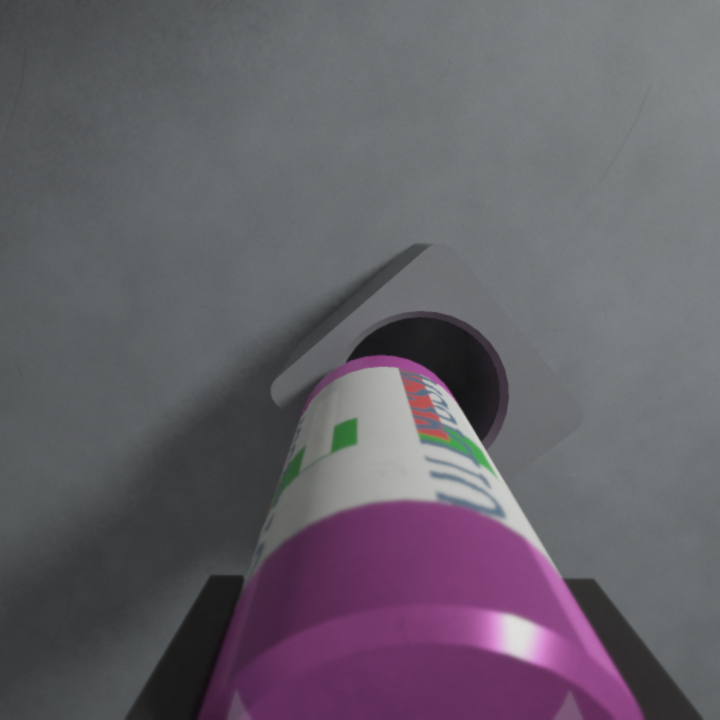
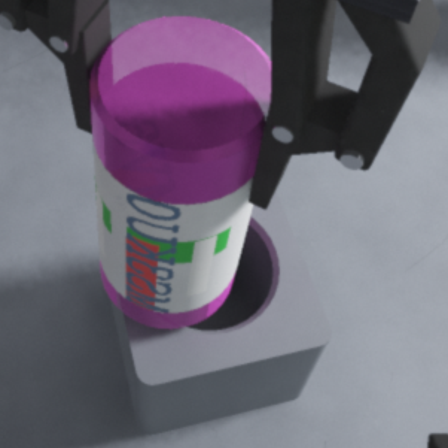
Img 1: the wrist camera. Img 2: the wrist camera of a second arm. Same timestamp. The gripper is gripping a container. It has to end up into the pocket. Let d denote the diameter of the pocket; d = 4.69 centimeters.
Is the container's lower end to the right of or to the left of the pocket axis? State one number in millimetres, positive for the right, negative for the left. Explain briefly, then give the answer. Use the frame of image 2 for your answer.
Leading end at (166, 266), pocket at (206, 263)
Gap along the axis ≈ 2.6 mm
Pushed straight in, it lands at (166, 270)
Its miss has a component of 38.9 px to the left
Scale that way ≈ 2.89 px/mm
Offset = 38.9 / 2.89 = 13.5 mm
Final answer: -13.5

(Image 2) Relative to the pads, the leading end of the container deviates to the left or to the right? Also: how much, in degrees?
1° left

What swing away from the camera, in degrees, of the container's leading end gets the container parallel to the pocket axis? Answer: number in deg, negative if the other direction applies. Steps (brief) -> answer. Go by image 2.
Leading end at (166, 266)
50 mm back along its center line: (174, 188)
If it were straight, that would be at (171, 187)
The difference has a component of 0.9 px nearer to the camera
At about 2.93 px/mm, that's 0.9 / 2.93 = 0.3 mm
Its rear end leans asin(0.3 / 50) = 0° that way
Final answer: 0

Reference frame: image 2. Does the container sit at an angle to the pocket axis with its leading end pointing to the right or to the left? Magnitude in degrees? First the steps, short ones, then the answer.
Leading end at (166, 266)
50 mm back along its center line: (174, 188)
If it were straight, that would be at (171, 187)
The difference has a component of 3.1 px to the right
At about 3.45 px/mm, that's 3.1 / 3.45 = 0.9 mm
Its rear end leans asin(0.9 / 50) = 1° that way, so its leading end points to the left
Final answer: 1° left

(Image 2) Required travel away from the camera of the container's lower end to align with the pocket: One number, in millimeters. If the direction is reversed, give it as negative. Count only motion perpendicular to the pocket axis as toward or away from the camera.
4.4

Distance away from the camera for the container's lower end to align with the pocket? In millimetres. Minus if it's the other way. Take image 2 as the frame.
4.4

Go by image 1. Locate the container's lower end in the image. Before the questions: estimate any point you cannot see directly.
(380, 431)

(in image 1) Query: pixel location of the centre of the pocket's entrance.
(419, 399)

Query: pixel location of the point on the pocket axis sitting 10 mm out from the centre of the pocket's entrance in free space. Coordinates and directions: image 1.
(422, 411)

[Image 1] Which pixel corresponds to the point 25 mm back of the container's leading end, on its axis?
(384, 471)

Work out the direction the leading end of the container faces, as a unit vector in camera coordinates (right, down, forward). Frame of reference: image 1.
[0.00, -0.23, 0.97]

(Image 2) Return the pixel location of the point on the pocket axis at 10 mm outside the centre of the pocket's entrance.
(208, 249)

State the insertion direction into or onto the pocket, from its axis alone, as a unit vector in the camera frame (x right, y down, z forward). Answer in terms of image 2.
[-0.01, 0.62, 0.78]

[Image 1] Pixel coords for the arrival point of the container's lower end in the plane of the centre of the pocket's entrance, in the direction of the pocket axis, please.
(380, 428)

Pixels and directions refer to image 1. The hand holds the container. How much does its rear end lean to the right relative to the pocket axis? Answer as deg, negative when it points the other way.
1
